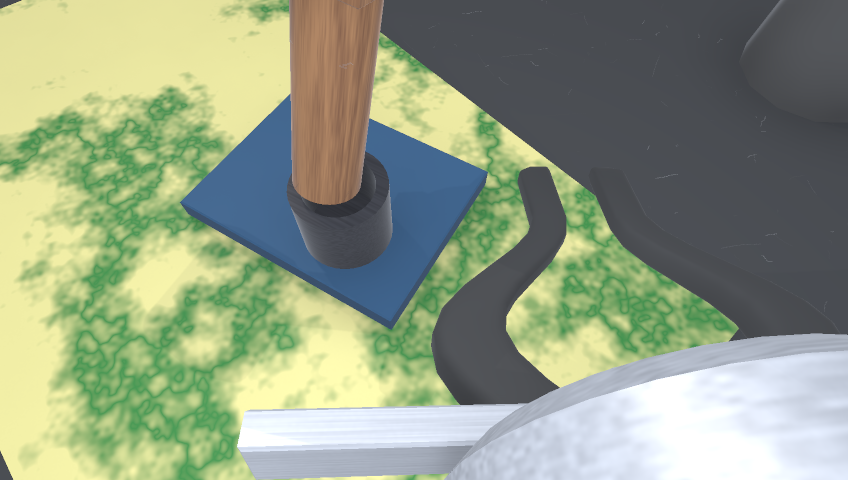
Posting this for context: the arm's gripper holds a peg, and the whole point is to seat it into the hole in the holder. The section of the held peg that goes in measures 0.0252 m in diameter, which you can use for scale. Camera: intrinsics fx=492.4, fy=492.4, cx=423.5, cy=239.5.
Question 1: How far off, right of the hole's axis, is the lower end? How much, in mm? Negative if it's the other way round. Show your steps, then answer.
Lower end at [327, 180], hole at [338, 185]
Gap along the axis ≈ 3.3 mm
Pushed straight in, it lands at [328, 185]
Its miss has a component of 9.6 px left
Scale that way ≈ 2.68 px/mm
Offset = 9.6 / 2.68 = 3.6 mm
So: -3.6
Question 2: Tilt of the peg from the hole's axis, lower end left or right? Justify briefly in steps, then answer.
Lower end at [327, 180]
50 mm back along its center line: [333, 56]
If it were straight, that would be at [299, 73]
The difference has a component of 37.6 px right
At about 3.48 px/mm, that's 37.6 / 3.48 = 10.8 mm
Its tail end leans asin(10.8 / 50) = 12° that way, so its lower end points left
So: left
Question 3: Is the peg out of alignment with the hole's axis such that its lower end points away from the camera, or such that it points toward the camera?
toward
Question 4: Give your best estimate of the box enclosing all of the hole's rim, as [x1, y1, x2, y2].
[300, 156, 376, 217]
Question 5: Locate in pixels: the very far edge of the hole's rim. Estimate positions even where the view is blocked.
[331, 157]
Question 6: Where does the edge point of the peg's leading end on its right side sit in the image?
[360, 178]
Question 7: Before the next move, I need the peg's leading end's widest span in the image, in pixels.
69
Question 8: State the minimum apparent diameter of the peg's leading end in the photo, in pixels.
46
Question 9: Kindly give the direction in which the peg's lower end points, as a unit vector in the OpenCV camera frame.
[-0.19, 0.64, 0.74]
